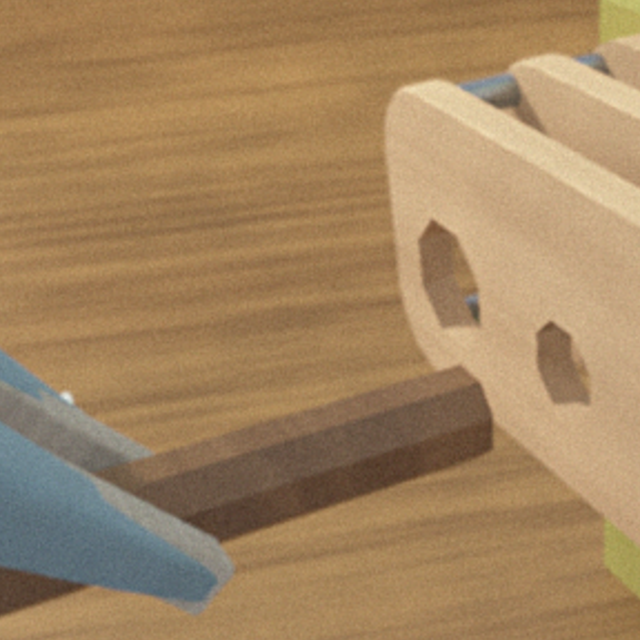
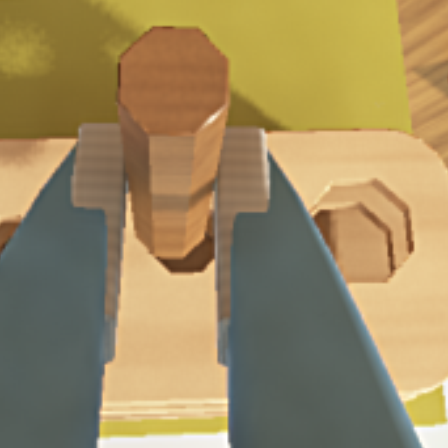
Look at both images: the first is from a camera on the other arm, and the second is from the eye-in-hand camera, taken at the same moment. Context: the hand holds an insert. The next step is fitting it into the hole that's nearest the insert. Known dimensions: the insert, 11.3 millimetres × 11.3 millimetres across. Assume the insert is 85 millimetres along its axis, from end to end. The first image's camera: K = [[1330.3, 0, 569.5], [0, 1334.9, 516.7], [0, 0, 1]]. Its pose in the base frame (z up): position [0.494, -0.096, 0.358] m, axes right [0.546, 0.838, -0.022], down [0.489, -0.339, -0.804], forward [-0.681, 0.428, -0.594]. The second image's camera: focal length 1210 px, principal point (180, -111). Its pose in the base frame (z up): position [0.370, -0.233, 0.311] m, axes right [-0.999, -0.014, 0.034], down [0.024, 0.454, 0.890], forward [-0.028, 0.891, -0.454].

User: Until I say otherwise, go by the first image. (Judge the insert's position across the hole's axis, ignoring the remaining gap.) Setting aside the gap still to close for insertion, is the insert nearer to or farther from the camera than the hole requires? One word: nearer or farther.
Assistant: nearer
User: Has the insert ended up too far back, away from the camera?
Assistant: No
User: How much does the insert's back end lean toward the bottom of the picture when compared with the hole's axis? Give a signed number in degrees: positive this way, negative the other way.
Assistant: -2
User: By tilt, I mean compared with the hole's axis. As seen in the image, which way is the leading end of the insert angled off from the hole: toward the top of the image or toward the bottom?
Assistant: bottom
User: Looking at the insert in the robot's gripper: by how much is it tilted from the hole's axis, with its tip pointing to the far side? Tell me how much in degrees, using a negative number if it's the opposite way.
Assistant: 1
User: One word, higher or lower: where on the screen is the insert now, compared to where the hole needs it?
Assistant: lower
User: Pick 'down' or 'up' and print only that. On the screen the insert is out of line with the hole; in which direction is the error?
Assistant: down
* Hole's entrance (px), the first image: (562, 371)
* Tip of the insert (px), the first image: (471, 410)
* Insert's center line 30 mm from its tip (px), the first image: (245, 482)
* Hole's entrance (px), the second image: (185, 235)
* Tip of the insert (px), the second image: (169, 222)
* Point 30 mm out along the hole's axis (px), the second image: (188, 196)
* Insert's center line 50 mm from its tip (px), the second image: (171, 155)
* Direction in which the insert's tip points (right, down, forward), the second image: [-0.01, 0.42, 0.91]
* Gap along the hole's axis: 15.3 mm
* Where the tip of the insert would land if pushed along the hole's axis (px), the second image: (169, 240)
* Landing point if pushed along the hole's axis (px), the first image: (574, 374)
